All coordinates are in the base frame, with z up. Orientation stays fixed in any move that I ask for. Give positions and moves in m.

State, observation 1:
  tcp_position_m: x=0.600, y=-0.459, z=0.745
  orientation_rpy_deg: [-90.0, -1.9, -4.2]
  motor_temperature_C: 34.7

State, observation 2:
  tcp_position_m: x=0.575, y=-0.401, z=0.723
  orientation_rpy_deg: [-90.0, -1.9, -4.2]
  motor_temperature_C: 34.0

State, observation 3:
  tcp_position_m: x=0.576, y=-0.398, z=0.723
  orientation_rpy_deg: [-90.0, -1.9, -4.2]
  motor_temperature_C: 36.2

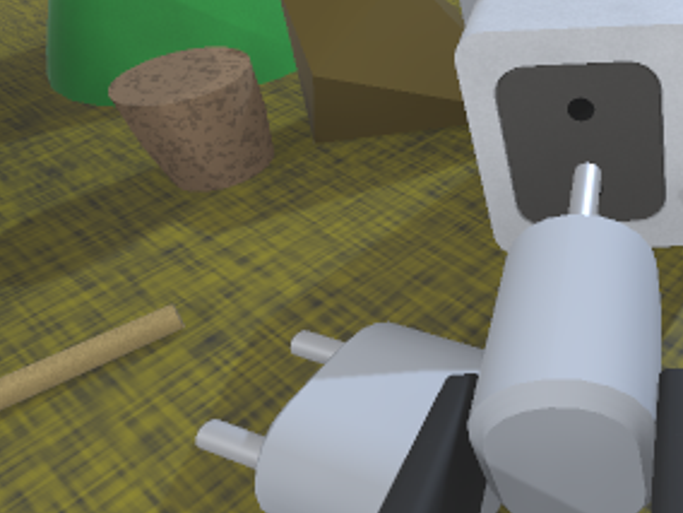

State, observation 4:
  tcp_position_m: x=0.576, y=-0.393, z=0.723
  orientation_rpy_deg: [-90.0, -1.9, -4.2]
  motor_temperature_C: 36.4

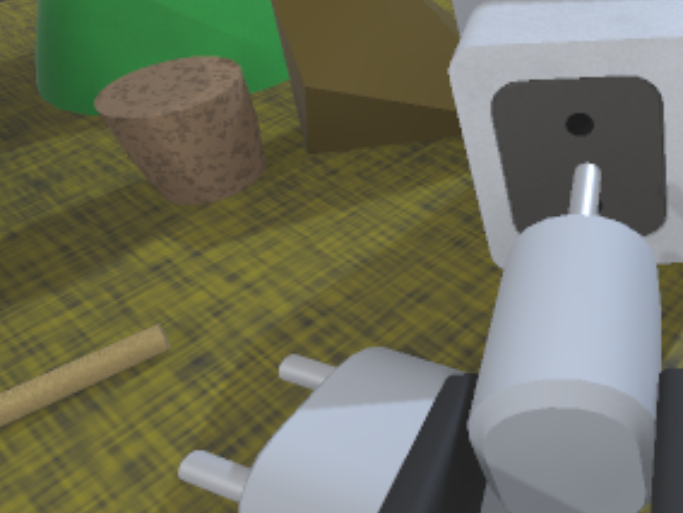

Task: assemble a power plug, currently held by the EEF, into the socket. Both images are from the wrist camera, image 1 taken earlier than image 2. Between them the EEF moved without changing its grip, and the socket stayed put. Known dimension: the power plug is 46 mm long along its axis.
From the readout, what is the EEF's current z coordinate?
0.723 m

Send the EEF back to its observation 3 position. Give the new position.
x=0.576, y=-0.398, z=0.723
